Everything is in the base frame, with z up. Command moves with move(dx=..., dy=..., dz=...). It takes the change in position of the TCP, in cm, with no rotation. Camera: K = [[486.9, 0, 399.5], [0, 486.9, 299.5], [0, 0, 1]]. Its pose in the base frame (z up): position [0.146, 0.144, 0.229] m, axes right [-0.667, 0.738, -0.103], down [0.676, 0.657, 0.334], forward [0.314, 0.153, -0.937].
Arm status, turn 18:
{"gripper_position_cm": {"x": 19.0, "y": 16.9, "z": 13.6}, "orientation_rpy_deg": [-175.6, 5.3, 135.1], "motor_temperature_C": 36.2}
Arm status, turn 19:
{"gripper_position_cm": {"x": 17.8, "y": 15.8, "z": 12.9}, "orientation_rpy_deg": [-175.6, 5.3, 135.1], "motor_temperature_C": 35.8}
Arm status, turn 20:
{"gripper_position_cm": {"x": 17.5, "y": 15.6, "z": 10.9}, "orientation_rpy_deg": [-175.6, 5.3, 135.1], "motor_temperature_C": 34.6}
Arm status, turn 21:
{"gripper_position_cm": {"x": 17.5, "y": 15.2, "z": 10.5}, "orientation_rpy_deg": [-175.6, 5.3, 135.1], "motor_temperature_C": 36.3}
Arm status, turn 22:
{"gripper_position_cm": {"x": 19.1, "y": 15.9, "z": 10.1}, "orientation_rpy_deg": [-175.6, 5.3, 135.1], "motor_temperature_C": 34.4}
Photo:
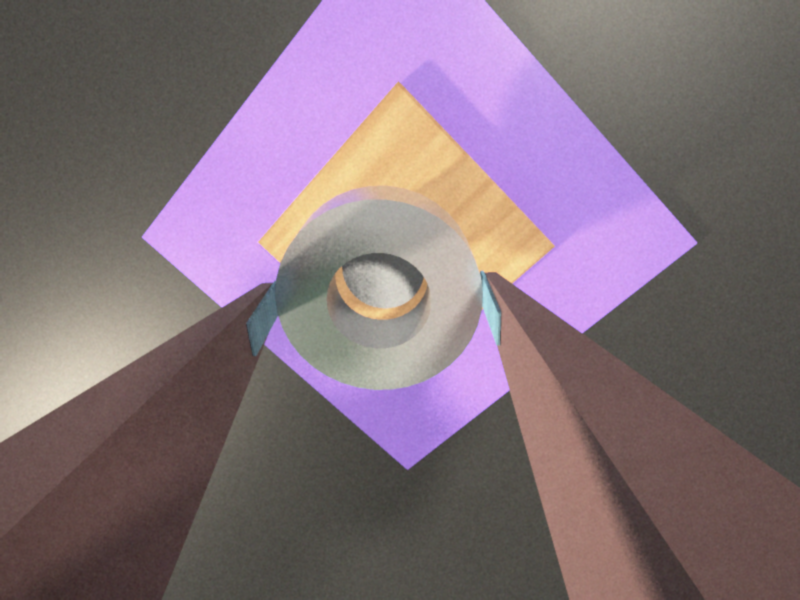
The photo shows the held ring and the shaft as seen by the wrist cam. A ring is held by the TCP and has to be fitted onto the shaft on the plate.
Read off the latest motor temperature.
34.4 C
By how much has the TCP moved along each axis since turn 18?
{"x": 0.1, "y": -1.0, "z": -3.5}
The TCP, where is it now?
{"x": 19.1, "y": 15.9, "z": 10.1}
